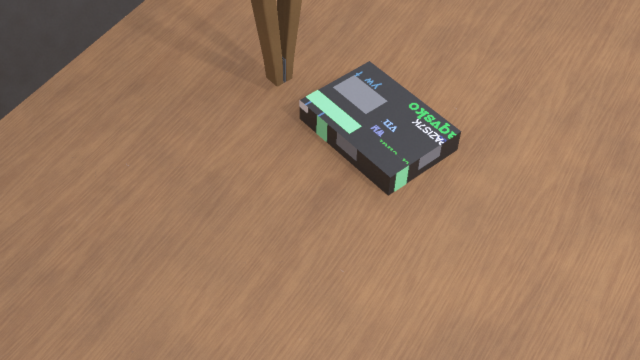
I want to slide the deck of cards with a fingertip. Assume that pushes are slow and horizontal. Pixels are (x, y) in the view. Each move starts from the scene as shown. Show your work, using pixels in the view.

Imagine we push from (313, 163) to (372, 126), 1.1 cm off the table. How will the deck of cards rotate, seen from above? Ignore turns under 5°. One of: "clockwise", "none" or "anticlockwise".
Center of mass: (378, 124)
The line of the push goes through the center of mass.
That leaves almost no lever to turn it.
Answer: none

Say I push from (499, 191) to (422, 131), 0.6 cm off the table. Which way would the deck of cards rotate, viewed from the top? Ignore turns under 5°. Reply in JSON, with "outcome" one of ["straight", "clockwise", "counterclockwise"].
Center of mass: (378, 124)
Looking along the push, its line passes 2.3 cm right of the center of mass.
Pushing on the right turns it counterclockwise.
Answer: {"outcome": "counterclockwise"}

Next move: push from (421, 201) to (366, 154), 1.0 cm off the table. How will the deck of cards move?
Center of mass: (378, 124)
Looking along the push, its line passes 2.6 cm left of the center of mass.
Pushing on the left turns it clockwise.
Answer: It slides, and turns clockwise by about 15° (seen from above).

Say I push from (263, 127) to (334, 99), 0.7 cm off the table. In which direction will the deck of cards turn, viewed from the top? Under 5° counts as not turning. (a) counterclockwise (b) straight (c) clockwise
Center of mass: (378, 124)
Looking along the push, its line passes 4.0 cm left of the center of mass.
Pushing on the left turns it clockwise.
Answer: c

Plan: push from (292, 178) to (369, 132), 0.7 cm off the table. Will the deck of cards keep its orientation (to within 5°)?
Center of mass: (378, 124)
The line of the push goes through the center of mass.
That leaves almost no lever to turn it.
Answer: Yes

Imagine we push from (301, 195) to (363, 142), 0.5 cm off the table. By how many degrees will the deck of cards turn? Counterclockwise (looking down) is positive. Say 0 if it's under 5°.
Center of mass: (378, 124)
Looking along the push, its line passes 0.1 cm right of the center of mass.
That leaves almost no lever to turn it.
Answer: 0
